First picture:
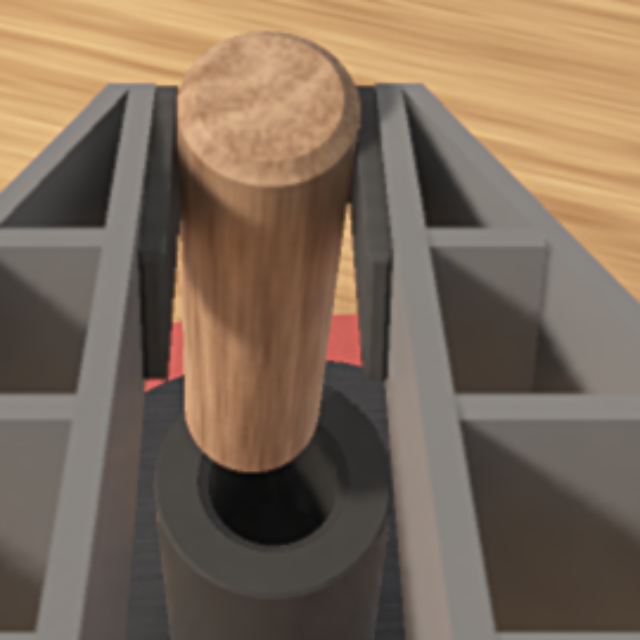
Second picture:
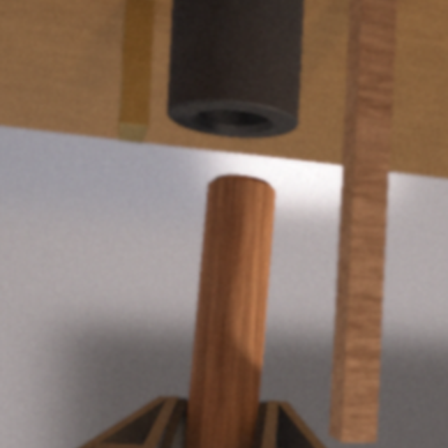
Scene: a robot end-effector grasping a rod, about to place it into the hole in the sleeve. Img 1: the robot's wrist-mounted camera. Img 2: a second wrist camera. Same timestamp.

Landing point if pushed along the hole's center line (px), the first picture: (252, 461)
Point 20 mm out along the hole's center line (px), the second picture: (227, 233)
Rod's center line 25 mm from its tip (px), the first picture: (258, 292)
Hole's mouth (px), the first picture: (273, 478)

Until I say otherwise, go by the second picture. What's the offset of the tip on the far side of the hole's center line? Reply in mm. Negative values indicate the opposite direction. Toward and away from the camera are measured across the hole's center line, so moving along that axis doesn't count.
1.6

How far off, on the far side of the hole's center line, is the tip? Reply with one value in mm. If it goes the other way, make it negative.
1.6

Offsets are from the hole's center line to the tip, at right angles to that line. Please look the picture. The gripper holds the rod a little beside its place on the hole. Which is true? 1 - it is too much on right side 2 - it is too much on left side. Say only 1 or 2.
1
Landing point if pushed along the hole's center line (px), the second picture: (245, 125)
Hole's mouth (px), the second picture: (233, 122)

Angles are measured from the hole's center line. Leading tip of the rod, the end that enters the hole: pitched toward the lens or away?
Away

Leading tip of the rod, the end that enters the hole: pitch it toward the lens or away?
Toward the lens

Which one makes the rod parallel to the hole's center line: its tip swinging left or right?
Left

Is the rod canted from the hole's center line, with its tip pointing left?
No
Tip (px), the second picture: (242, 182)
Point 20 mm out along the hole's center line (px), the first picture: (274, 378)
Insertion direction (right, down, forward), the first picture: [0.00, 0.66, 0.75]
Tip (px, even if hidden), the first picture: (251, 411)
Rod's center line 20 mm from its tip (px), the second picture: (233, 291)

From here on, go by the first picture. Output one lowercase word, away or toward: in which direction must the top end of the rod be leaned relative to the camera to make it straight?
away

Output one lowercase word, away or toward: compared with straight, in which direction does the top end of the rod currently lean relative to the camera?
toward
